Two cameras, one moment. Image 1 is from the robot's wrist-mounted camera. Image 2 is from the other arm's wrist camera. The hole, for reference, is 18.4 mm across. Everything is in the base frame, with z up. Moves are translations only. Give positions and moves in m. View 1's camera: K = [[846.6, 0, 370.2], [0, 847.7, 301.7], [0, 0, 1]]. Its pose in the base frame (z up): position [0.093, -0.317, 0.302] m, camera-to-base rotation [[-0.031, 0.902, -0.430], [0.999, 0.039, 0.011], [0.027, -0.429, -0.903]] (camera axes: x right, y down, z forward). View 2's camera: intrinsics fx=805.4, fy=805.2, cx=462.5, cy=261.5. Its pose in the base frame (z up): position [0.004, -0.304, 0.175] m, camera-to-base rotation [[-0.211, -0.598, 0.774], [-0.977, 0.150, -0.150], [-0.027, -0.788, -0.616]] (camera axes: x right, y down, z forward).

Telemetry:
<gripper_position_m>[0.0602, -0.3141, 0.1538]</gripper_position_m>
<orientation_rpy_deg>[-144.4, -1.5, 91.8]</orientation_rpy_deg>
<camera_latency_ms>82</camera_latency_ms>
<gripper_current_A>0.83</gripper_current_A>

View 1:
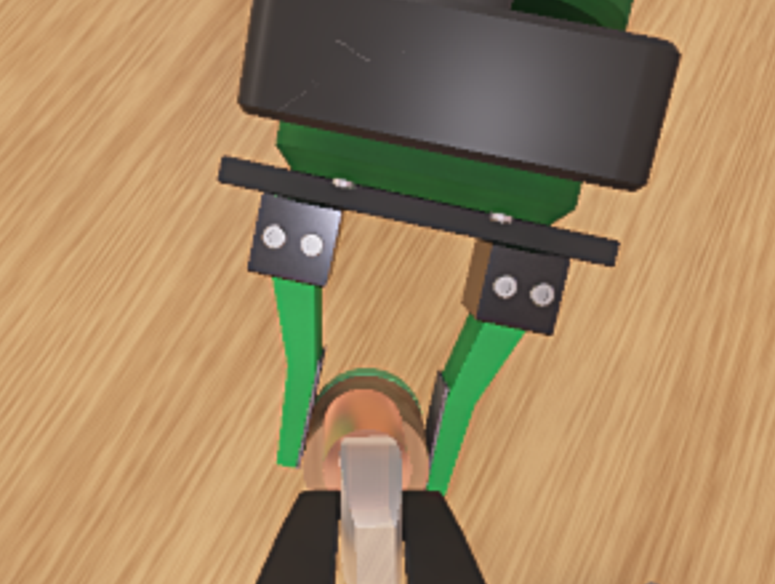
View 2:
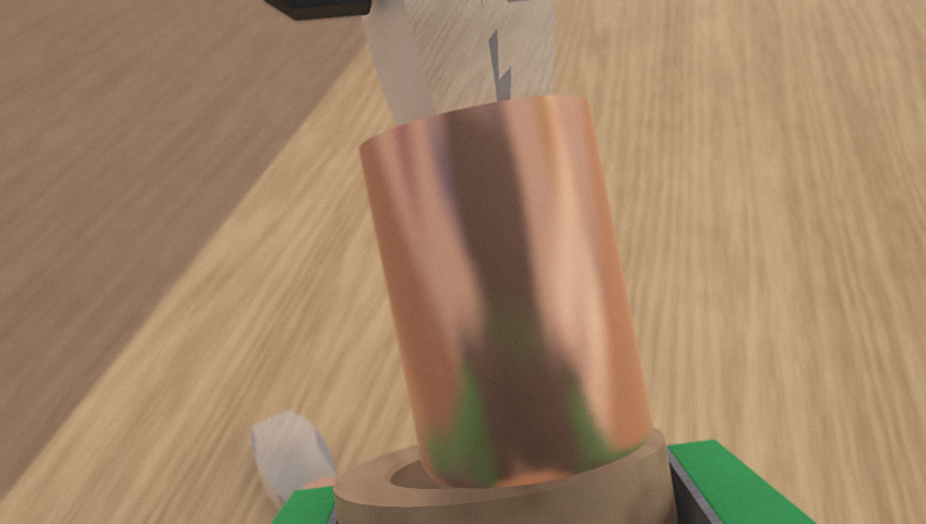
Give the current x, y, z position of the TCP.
[0.0602, -0.3141, 0.1538]
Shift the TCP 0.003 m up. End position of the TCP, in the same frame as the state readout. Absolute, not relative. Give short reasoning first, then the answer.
Now at [0.0602, -0.3141, 0.1538]
Move by [0.0000, 0.0000, 0.0030]
x: 0.0602 + 0.0000 = 0.0602
y: -0.3141 + 0.0000 = -0.3141
z: 0.1538 + 0.0030 = 0.1568
Answer: [0.0602, -0.3141, 0.1568]
